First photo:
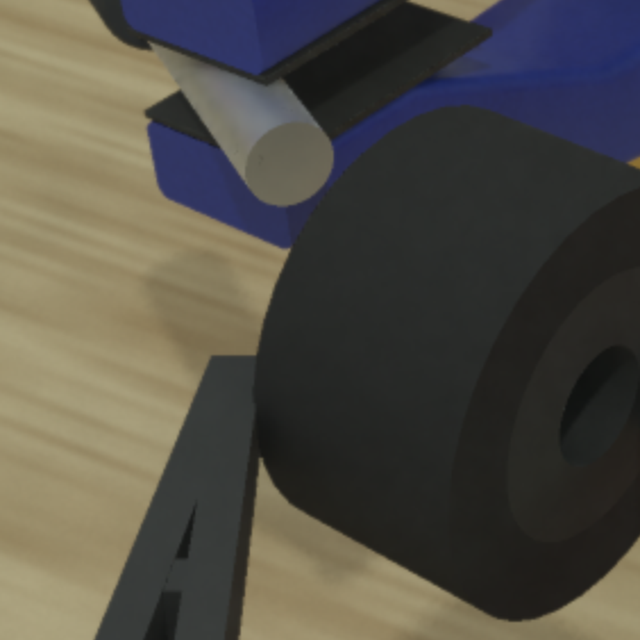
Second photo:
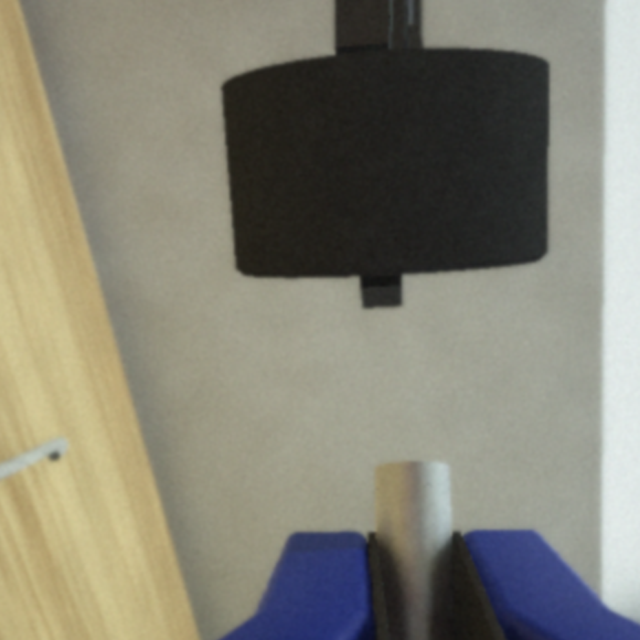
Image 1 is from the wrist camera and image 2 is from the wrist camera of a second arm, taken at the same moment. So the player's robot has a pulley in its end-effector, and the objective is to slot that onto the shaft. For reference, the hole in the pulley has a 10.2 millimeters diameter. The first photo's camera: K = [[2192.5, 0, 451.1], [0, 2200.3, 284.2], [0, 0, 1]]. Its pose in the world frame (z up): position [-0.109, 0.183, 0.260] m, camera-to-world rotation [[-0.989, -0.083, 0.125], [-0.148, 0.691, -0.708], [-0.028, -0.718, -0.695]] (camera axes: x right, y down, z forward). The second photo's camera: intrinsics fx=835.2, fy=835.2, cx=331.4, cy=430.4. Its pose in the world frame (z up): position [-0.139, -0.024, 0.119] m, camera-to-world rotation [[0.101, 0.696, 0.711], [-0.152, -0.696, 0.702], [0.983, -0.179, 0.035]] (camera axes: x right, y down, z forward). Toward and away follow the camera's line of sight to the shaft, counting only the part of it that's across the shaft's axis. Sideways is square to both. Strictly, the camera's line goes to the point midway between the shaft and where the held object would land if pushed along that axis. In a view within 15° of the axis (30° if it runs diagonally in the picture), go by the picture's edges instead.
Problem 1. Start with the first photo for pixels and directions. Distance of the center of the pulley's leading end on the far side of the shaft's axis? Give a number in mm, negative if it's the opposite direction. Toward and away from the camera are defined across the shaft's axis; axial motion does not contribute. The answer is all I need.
2.2
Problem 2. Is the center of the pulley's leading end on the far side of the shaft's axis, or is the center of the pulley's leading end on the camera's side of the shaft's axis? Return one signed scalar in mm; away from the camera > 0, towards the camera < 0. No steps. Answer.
2.2
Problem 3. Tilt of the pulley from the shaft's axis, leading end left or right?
Left
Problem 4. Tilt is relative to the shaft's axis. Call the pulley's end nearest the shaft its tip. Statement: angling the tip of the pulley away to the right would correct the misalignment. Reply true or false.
true
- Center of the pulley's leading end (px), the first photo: x=401, y=313
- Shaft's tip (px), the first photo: x=289, y=164
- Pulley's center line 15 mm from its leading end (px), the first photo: x=545, y=380
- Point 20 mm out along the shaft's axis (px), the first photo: x=370, y=273
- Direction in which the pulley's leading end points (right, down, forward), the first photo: [-0.76, -0.34, 0.55]
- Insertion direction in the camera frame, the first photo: [-0.39, -0.49, 0.78]
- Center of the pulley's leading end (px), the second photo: x=389, y=266
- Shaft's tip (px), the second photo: x=411, y=468
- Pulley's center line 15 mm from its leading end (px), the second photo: x=384, y=131
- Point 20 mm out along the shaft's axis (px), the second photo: x=406, y=300
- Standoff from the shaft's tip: 24.0 mm
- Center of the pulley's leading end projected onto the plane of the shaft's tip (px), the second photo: x=394, y=466
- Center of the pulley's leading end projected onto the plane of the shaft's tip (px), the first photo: x=302, y=179
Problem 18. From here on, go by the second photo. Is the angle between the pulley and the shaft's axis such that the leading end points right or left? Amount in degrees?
0.4° right
